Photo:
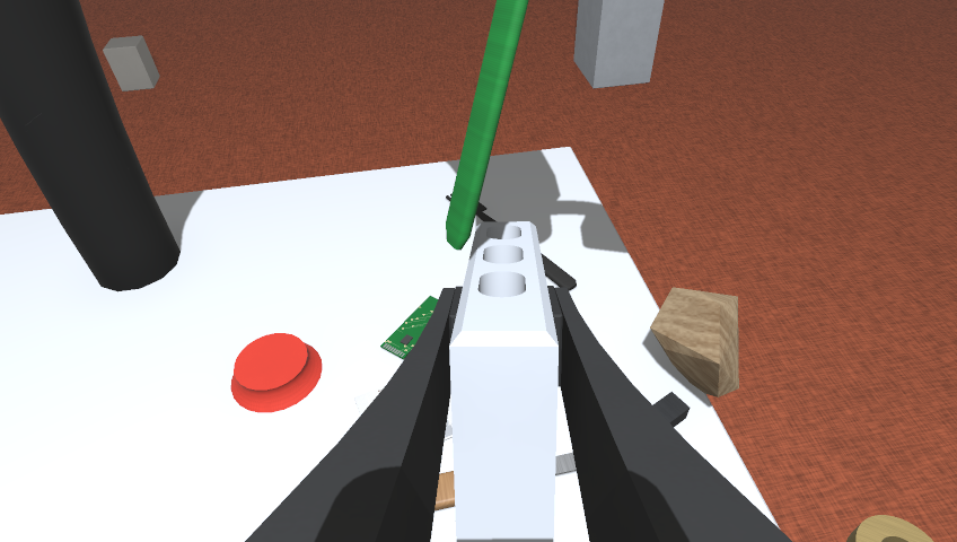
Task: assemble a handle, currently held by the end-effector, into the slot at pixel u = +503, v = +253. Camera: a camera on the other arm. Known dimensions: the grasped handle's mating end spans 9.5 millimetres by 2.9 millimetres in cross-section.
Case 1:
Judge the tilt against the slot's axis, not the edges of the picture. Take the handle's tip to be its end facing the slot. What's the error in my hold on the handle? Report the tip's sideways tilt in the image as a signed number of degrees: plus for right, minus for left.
-15°
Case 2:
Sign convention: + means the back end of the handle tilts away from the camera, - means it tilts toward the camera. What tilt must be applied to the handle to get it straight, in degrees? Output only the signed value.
+5
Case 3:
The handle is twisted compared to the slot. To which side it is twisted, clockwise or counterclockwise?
Counterclockwise
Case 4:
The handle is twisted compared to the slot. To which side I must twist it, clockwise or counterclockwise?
Clockwise
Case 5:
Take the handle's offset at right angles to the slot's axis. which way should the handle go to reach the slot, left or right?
right
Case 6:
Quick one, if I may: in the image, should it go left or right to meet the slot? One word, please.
right
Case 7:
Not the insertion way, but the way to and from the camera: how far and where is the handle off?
2 mm too close to the camera
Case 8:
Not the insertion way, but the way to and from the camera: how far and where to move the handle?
2 mm farther from the camera
